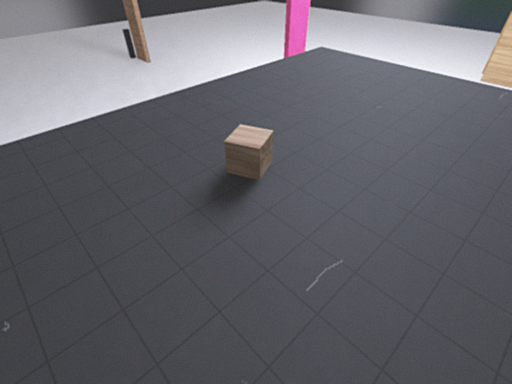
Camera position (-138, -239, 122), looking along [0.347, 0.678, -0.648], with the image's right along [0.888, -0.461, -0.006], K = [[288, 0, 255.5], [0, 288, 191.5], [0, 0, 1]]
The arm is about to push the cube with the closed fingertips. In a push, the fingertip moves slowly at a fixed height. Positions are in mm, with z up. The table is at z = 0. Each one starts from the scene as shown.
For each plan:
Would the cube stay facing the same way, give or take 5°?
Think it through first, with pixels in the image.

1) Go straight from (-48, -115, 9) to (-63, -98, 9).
Center of mass: (249, 151)
Path: (291, 173) to (257, 165)
Looking along the push, its line passes 9 mm left of the center of mass.
Pushing on the left turns it clockwise.
Answer: No.

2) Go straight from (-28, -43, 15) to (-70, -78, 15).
Center of mass: (249, 151)
Path: (264, 115) to (236, 147)
Looking along the push, its line passes 10 mm right of the center of mass.
Pushing on the right turns it counterclockwise.
Answer: No.

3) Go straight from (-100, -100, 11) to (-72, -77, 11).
Center of mass: (249, 151)
Path: (208, 180) to (233, 150)
Looking along the push, its line passes 12 mm left of the center of mass.
Pushing on the left turns it clockwise.
Answer: No.

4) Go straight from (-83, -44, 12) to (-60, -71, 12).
Center of mass: (249, 151)
Path: (202, 133) to (245, 142)
Looking along the push, its line passes 11 mm left of the center of mass.
Pushing on the left turns it clockwise.
Answer: No.

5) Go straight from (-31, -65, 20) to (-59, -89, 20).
Center of mass: (249, 151)
Path: (275, 120) to (257, 144)
Looking along the push, its line passes 6 mm left of the center of mass.
Pushing on the left turns it clockwise.
Answer: No.
